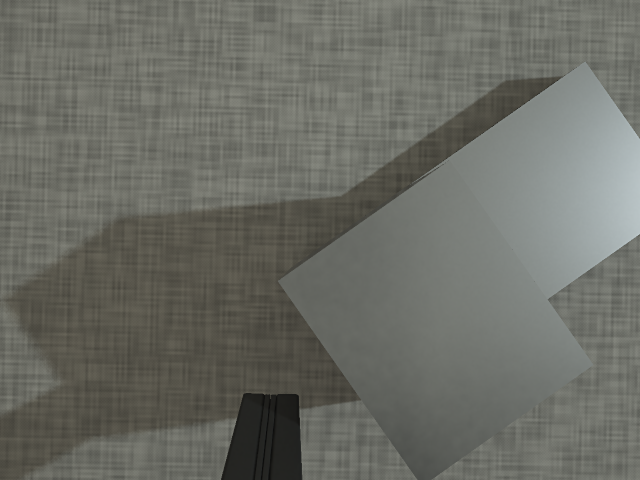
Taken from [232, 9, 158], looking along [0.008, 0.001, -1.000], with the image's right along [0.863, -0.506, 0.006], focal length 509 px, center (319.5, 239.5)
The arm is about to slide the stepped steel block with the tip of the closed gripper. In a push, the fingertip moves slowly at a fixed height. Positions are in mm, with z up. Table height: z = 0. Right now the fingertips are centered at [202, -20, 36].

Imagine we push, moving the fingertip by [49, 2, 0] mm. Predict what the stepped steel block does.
It slides along with almost no turn.
